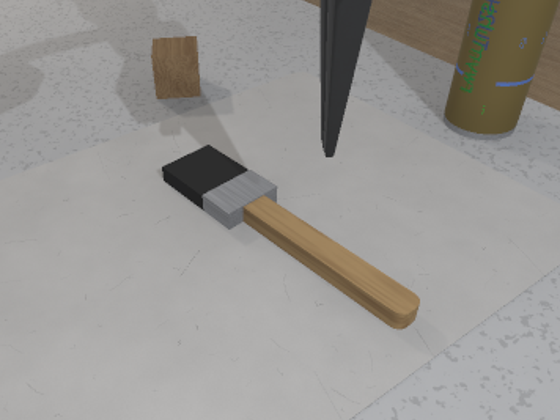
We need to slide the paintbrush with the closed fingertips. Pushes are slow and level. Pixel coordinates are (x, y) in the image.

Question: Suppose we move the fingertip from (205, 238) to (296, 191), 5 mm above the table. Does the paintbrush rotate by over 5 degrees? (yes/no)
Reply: yes
